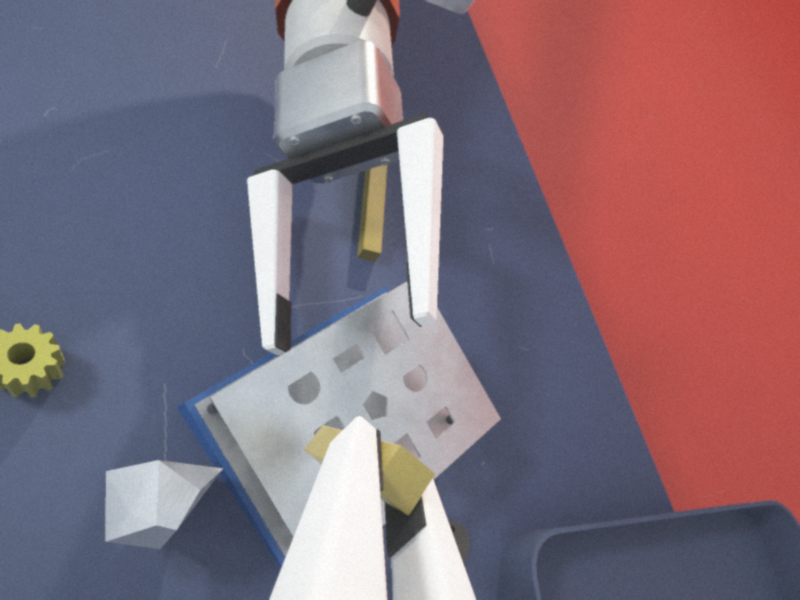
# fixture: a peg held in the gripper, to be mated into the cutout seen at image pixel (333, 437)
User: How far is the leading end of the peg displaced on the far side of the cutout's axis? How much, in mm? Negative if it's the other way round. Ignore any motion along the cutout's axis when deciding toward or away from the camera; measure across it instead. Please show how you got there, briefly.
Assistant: Tip at (324, 446), cutout at (333, 437)
Gap along the axis ≈ 21.9 mm
Pushed straight in, it lands at (304, 447)
Its miss has a component of 29.5 px toward the camera
Scale that way ≈ 2.28 px/mm
Offset = 29.5 / 2.28 = 12.9 mm
Final answer: -12.9
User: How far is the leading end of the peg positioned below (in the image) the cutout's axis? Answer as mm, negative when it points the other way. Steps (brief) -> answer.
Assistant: Tip at (324, 446), cutout at (333, 437)
Gap along the axis ≈ 21.9 mm
Pushed straight in, it lands at (304, 447)
Its miss has a component of 8.4 px down in the image
Scale that way ≈ 2.5 px/mm
Offset = 8.4 / 2.5 = 3.4 mm
Final answer: 3.4
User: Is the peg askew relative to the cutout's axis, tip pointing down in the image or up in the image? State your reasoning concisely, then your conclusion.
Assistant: Tip at (324, 446)
50 mm back along its center line: (364, 463)
If it were straight, that would be at (388, 443)
The difference has a component of 18.0 px down in the image
At about 3.55 px/mm, that's 18.0 / 3.55 = 5.1 mm
Its rear end leans asin(5.1 / 50) = 6° that way, so its tip points up in the image
Final answer: Up
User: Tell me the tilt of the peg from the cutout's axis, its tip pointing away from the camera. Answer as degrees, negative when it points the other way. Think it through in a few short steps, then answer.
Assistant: Tip at (324, 446)
50 mm back along its center line: (364, 463)
If it were straight, that would be at (388, 443)
The difference has a component of 23.3 px toward the camera
At about 3.05 px/mm, that's 23.3 / 3.05 = 7.6 mm
Its rear end leans asin(7.6 / 50) = 9° that way, so its tip points away from the camera
Final answer: 9
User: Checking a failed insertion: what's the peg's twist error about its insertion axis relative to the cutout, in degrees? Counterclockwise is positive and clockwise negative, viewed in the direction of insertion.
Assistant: 20°
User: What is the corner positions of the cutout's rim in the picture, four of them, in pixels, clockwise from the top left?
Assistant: (313, 432), (338, 415), (353, 441), (329, 459)
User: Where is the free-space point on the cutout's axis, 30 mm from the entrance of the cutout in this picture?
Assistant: (365, 434)
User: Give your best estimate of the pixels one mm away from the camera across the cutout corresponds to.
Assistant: 2.2
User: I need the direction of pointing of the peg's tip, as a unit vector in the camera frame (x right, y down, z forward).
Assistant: [-0.36, 0.15, 0.92]
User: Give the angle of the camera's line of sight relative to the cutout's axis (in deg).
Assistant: 23°
